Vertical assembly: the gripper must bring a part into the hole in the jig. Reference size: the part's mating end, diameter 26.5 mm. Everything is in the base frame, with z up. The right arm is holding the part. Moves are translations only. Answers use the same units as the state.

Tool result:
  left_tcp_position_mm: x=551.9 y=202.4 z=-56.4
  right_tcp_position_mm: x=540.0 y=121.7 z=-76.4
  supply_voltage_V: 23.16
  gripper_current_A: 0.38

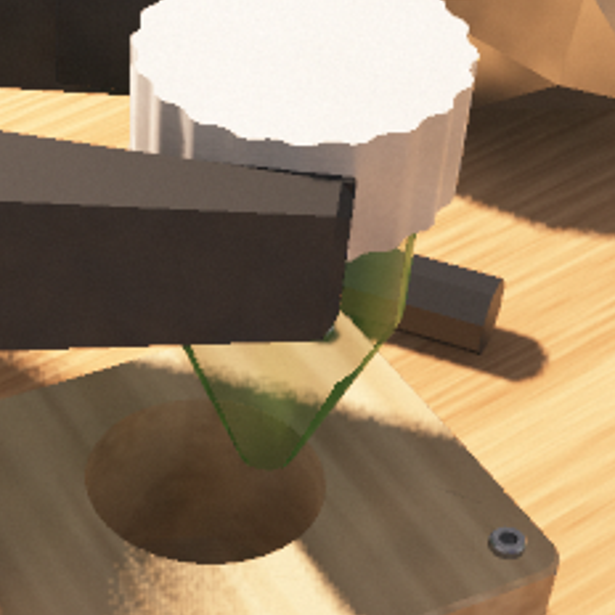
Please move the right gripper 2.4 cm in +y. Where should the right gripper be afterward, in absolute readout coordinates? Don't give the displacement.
x=540.0 y=145.7 z=-76.4

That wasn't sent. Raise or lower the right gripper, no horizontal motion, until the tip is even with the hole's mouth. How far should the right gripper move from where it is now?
x=0.0 y=0.0 z=-2.6
